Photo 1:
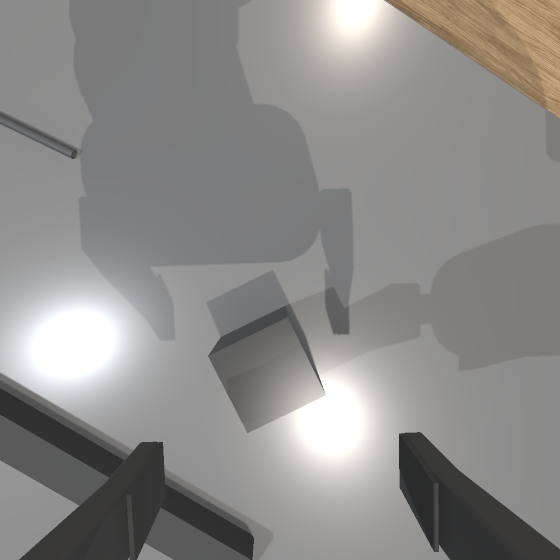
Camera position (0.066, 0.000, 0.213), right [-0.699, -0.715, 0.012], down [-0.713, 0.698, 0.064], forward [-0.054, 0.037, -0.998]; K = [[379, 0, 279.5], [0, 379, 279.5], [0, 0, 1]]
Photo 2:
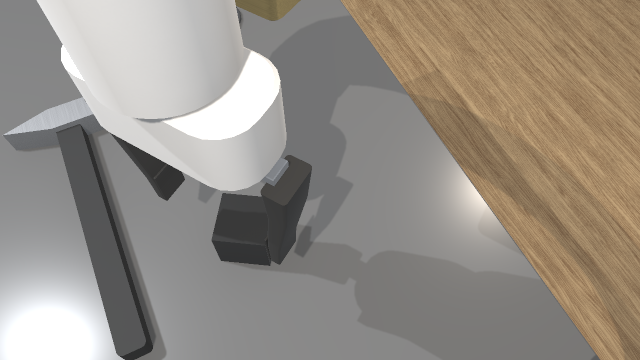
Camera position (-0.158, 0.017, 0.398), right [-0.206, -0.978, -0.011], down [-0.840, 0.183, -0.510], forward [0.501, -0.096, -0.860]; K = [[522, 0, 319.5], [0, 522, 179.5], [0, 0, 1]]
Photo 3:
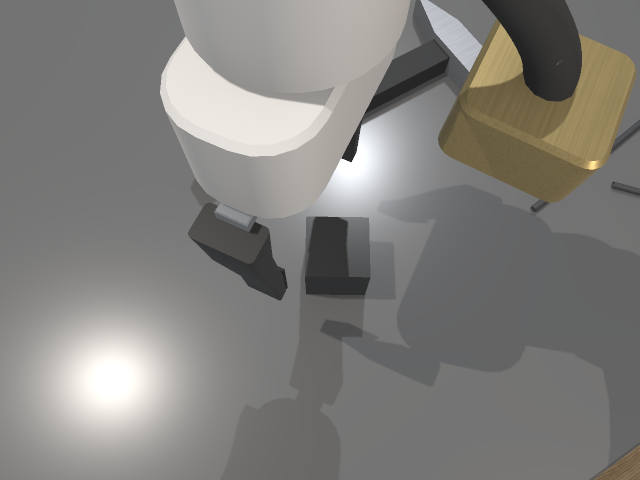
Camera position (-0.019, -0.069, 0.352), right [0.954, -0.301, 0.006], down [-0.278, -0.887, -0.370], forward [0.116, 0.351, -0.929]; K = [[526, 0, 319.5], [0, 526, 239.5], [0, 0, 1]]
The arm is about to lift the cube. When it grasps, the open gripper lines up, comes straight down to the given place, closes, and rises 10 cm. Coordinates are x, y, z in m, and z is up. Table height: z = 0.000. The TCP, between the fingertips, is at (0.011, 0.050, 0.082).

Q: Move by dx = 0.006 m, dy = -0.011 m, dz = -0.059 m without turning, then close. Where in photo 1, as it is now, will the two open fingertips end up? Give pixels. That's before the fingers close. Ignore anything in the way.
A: (205, 381) and (369, 375)

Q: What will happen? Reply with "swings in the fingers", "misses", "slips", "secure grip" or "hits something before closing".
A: secure grip

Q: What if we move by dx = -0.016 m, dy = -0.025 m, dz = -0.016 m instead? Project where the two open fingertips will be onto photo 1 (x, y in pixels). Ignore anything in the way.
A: (248, 430) and (457, 423)

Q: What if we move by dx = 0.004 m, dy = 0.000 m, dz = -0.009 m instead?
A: (163, 448) and (384, 440)

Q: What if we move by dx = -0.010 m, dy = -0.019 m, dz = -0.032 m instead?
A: (232, 413) and (421, 406)

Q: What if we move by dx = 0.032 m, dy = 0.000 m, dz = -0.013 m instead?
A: (116, 394) and (332, 386)

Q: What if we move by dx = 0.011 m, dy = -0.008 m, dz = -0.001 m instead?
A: (159, 429) and (393, 420)

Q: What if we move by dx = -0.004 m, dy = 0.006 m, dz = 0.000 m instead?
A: (161, 488) and (394, 479)

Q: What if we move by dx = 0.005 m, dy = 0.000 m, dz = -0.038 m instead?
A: (180, 414) and (364, 407)
